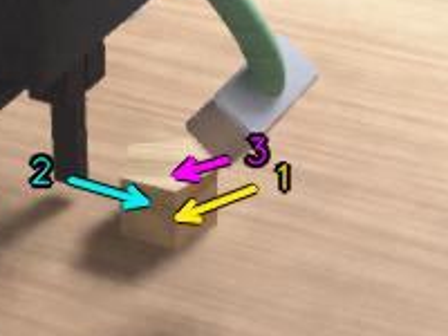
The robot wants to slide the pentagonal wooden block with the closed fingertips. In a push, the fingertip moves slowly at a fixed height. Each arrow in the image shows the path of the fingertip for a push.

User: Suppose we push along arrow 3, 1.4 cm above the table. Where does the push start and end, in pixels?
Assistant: From [227, 159] to [177, 174]

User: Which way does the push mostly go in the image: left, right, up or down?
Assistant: left

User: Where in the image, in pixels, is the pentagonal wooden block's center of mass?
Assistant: [166, 192]

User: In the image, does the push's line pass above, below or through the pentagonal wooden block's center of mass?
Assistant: Above it

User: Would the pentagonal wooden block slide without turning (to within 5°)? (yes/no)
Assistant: no
